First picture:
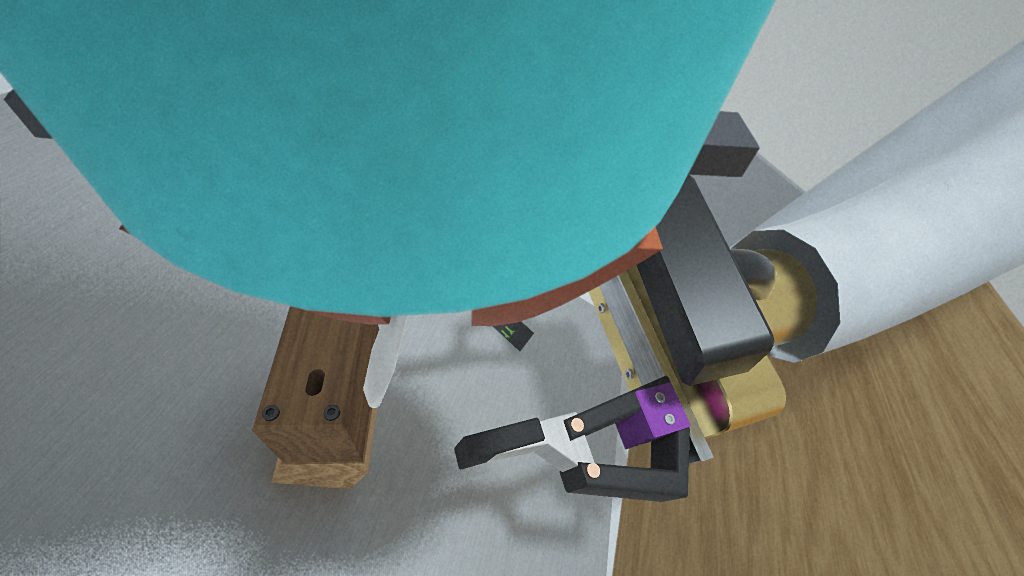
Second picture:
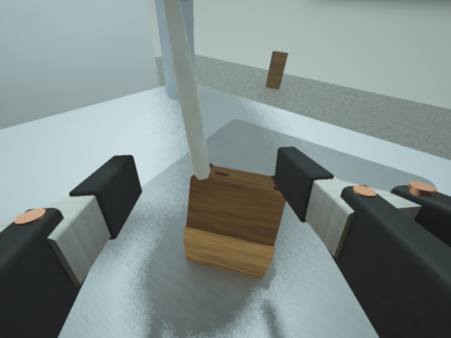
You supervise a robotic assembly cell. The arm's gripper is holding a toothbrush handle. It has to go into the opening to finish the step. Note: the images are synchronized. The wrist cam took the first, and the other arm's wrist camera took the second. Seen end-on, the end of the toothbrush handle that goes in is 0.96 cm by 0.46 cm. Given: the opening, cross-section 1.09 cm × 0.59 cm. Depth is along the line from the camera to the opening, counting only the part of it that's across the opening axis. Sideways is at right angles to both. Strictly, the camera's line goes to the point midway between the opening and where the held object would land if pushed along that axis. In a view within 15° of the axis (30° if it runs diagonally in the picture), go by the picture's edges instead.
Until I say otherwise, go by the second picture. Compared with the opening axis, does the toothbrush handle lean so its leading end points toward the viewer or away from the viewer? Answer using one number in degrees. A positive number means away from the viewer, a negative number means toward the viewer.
11
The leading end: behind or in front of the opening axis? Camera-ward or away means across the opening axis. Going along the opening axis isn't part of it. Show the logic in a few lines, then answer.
The second picture: leading end at [203, 178], opening at [221, 173]
The first picture: leading end at [371, 397], opening at [315, 382]
Let g be the gap along the axis, d the offset away from the second picture's camera, and s the offset to the right in the second picture
s ≈ -11.5 mm
In the second picture it looks -3.9 mm out along the axis: 0.95 g + 0.32 d + 0.02 s = -3.9
In the first picture it looks 14.0 mm across the axis (right is positive): -0.92 d + 0.4 s = 14.0
Solving: g = 2.9 mm, d = -20.2 mm
Answer: In front
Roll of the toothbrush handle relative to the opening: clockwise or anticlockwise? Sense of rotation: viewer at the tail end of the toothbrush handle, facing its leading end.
Anticlockwise
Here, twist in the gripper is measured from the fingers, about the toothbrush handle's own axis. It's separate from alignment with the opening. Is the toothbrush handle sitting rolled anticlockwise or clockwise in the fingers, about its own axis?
Anticlockwise
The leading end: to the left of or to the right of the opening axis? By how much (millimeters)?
11.5 mm left
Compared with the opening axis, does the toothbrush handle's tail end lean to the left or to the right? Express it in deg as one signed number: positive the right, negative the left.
-14
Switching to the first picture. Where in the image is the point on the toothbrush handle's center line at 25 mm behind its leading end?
[376, 380]
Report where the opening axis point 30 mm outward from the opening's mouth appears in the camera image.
[293, 341]
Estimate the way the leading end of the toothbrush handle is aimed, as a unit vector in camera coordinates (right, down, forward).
[-0.33, 0.42, 0.85]
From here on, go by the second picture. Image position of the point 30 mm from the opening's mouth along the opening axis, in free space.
[227, 130]
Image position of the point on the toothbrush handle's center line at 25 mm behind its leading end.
[195, 137]
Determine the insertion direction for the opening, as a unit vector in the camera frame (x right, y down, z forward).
[-0.14, 0.94, 0.30]
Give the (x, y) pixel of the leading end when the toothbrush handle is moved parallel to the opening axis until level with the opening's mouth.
[202, 182]
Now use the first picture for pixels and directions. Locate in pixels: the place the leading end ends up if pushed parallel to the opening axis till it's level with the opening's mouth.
[372, 400]
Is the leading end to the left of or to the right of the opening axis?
Right
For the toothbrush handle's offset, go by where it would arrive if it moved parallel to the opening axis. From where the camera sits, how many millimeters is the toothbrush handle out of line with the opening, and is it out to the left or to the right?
15.5 mm, to the right
